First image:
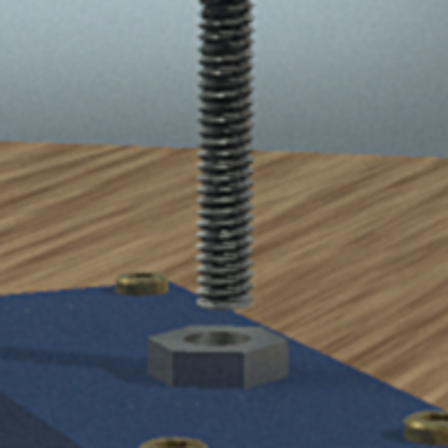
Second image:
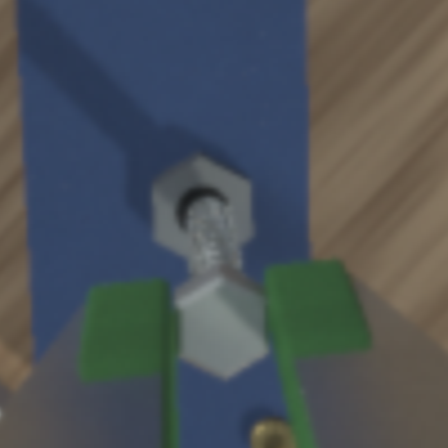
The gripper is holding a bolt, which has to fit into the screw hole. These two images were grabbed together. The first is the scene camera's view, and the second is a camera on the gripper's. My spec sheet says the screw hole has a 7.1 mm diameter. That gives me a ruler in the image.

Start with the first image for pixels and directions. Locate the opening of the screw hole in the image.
(217, 338)

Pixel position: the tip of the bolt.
(224, 305)

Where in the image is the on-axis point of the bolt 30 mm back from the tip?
(226, 11)

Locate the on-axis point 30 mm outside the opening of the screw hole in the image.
(219, 47)

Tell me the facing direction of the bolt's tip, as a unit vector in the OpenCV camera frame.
[0.04, 0.95, 0.31]

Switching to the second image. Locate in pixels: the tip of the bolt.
(209, 219)

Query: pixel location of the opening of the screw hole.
(202, 212)

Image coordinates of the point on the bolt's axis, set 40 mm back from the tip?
(222, 327)

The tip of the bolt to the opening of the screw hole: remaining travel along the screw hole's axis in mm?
3.5 mm

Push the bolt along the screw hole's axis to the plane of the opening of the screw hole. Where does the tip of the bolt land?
(208, 212)

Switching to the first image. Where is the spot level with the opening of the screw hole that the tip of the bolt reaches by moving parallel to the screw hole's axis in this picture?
(224, 338)

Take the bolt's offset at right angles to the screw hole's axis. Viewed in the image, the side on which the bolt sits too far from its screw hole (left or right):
Right

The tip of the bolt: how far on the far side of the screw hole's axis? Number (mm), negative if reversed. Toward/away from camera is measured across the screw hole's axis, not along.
0.2

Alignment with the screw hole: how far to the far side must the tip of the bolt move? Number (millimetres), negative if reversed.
-0.2
